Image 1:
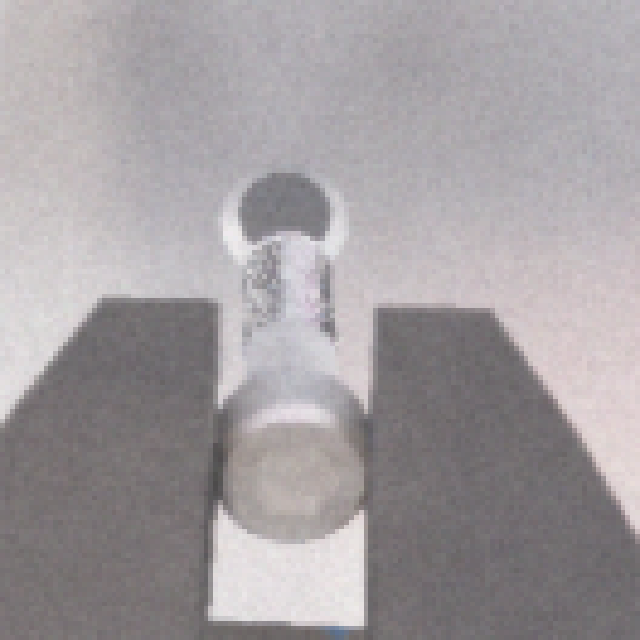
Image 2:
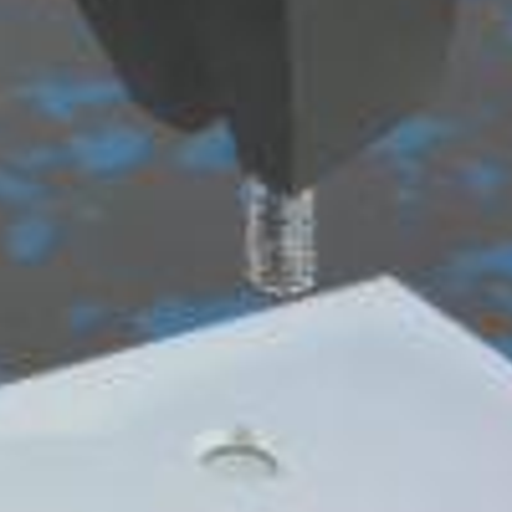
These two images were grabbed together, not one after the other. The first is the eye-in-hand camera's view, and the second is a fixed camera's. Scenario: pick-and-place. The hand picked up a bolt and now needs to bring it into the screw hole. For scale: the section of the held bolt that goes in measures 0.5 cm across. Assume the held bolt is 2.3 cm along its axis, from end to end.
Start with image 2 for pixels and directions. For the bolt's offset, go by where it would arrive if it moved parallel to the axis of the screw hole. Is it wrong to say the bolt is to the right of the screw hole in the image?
No

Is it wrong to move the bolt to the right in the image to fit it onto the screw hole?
Yes

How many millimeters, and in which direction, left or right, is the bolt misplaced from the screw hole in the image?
2.2 mm, right

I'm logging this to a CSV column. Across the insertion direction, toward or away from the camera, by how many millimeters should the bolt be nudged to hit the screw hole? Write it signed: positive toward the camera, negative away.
1.9

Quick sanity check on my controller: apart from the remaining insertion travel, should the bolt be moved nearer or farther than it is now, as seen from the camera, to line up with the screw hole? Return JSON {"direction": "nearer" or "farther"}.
{"direction": "nearer"}

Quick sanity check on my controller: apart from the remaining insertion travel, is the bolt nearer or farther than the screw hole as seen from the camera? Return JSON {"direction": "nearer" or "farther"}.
{"direction": "farther"}
